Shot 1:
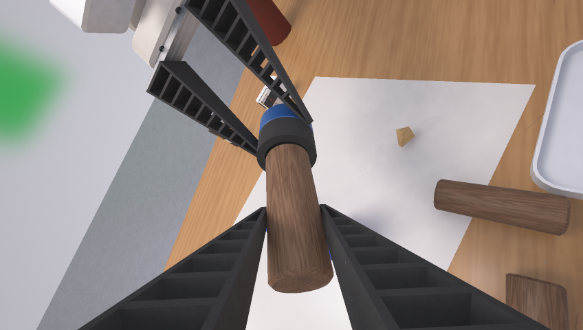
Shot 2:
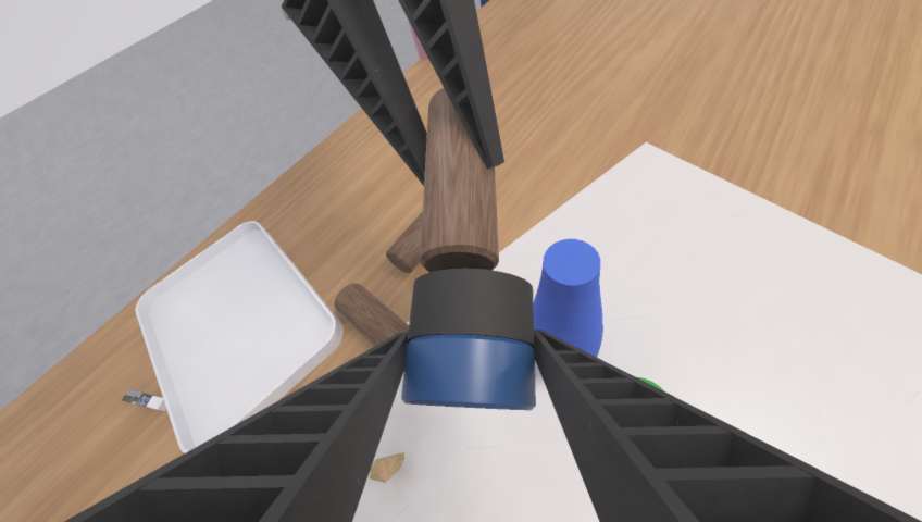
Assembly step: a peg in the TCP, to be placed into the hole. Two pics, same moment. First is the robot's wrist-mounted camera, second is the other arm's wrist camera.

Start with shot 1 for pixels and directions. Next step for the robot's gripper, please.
Tilt the peg's back end 3° left, pivoting on its tip. Shift the peg 7 mm to the far side. Then slide it straight in.
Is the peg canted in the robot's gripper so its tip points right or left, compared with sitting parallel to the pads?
Left
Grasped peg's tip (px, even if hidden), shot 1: (287,158)
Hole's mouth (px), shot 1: (286,158)
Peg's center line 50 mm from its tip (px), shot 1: (293,217)
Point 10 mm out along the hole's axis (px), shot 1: (287,167)
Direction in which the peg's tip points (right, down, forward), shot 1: [-0.10, -0.71, 0.70]
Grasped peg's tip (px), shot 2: (459,266)
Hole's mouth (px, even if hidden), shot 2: (472,289)
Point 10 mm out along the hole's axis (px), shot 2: (473,266)
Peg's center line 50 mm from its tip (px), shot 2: (460,166)
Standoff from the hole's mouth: 8 mm
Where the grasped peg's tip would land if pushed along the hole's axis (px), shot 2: (458,285)
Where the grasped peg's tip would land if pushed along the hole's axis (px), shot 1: (286,151)
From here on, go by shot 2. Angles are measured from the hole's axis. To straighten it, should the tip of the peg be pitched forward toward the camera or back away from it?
The tip should be pitched back away from the camera.
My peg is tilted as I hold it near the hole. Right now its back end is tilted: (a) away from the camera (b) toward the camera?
a
